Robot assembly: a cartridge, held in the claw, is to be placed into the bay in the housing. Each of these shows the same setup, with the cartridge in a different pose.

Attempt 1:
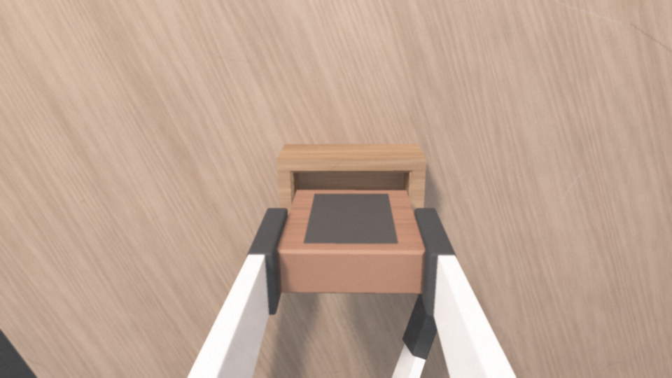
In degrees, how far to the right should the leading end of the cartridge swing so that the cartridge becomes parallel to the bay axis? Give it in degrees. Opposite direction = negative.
0
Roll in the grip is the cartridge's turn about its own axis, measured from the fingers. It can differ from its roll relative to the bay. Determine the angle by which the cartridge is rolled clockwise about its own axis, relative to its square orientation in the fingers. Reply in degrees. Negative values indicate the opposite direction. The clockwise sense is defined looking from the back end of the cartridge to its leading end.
0
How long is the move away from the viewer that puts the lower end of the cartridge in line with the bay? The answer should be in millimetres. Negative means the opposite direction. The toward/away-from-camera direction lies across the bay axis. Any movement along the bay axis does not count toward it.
-2
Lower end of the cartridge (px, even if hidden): (351, 206)
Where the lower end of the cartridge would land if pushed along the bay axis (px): (351, 200)

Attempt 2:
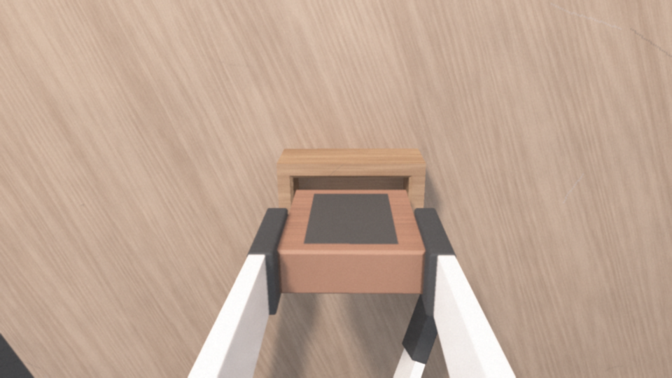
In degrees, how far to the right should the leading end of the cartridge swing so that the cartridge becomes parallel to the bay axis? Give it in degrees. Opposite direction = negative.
0
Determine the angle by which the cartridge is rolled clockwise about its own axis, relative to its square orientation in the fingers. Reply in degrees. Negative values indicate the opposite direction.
0
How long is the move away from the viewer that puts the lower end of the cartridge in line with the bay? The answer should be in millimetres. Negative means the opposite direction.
0
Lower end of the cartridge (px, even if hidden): (350, 206)
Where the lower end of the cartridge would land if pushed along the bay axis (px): (350, 200)
